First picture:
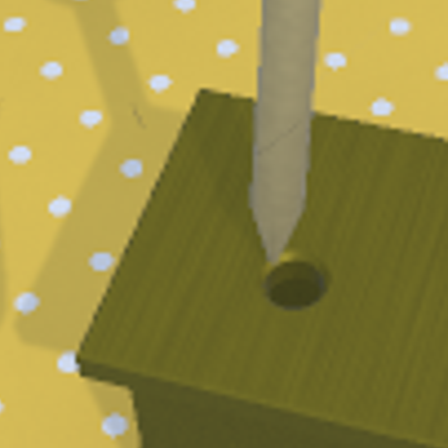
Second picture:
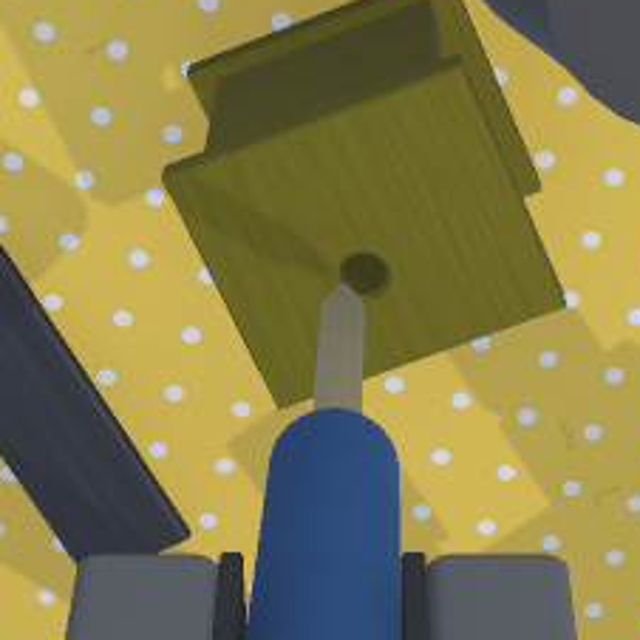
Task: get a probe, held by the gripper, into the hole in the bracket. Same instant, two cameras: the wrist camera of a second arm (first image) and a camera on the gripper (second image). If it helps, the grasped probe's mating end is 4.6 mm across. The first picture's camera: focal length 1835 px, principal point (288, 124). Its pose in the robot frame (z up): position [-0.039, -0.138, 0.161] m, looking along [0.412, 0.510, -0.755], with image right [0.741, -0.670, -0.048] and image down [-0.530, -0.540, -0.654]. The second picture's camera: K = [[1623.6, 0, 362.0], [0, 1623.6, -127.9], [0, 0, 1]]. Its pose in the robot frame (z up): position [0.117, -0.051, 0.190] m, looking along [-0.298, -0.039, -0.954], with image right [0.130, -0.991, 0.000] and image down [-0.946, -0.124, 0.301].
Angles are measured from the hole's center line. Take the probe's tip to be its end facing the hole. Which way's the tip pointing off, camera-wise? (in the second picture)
Away from the camera.
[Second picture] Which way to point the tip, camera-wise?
Toward the camera.
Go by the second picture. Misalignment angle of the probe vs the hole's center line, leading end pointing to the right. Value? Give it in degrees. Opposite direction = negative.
1
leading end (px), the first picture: (273, 260)
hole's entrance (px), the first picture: (293, 280)
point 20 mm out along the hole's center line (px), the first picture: (282, 132)
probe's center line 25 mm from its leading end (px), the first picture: (289, 38)
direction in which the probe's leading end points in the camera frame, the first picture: [-0.05, 0.75, 0.66]
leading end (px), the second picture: (344, 285)
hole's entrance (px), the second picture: (362, 276)
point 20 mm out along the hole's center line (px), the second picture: (362, 384)
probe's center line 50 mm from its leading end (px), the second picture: (330, 526)
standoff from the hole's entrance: 1.4 mm
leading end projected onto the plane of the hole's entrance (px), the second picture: (344, 279)
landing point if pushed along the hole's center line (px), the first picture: (274, 270)
